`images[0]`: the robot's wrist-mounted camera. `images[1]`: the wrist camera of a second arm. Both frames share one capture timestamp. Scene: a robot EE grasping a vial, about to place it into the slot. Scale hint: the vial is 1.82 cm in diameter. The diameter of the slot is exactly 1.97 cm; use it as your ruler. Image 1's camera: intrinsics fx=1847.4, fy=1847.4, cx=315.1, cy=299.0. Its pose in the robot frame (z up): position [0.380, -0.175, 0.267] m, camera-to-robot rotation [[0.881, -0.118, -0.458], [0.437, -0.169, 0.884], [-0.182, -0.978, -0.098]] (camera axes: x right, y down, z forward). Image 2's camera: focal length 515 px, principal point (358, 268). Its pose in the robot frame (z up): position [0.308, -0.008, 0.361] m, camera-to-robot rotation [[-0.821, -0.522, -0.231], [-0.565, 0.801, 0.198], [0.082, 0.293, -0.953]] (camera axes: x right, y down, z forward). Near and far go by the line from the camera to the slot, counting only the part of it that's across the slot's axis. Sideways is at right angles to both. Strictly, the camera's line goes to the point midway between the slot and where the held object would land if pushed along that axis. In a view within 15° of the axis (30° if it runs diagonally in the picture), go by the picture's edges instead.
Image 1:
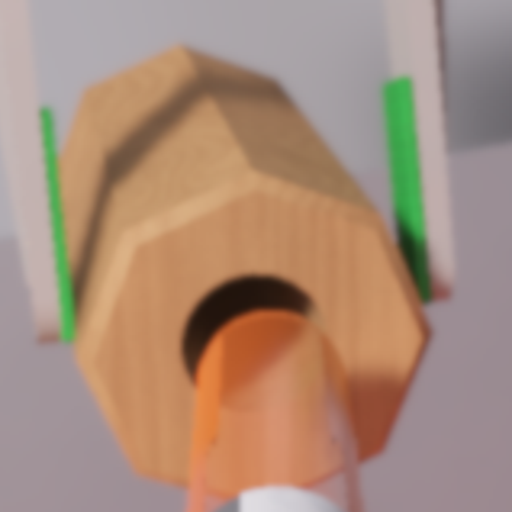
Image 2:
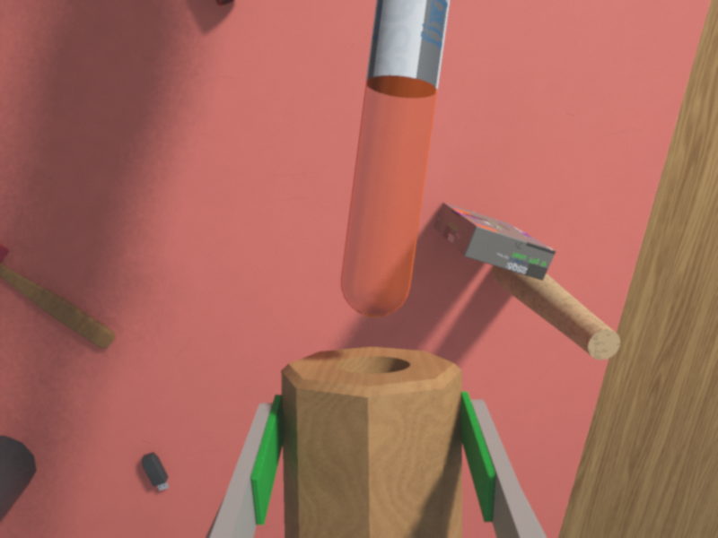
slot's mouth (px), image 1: (254, 343)
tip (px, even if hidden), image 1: (272, 360)
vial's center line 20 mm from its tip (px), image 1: (273, 421)
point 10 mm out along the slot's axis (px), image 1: (265, 369)
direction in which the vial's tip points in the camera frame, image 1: [-0.03, -0.32, 0.95]
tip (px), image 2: (370, 315)
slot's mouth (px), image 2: (373, 364)
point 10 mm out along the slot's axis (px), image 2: (372, 327)
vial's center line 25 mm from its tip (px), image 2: (383, 220)
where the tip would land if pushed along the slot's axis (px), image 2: (371, 366)
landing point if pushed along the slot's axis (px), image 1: (256, 326)
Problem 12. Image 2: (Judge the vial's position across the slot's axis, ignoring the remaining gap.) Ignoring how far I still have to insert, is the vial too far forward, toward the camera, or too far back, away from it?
It's too far forward.
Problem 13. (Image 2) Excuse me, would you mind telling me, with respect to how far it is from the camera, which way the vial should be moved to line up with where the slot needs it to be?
Farther from the camera
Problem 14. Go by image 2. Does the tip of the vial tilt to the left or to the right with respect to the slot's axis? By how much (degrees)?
8° left
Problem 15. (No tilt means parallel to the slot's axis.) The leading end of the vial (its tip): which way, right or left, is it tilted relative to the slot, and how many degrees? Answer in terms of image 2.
Left, 8°
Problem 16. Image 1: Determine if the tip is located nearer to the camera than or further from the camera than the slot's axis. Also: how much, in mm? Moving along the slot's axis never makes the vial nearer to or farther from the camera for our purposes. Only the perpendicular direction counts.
2 mm nearer
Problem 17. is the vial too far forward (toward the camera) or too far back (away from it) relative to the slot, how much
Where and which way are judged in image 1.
too far forward, 2 mm
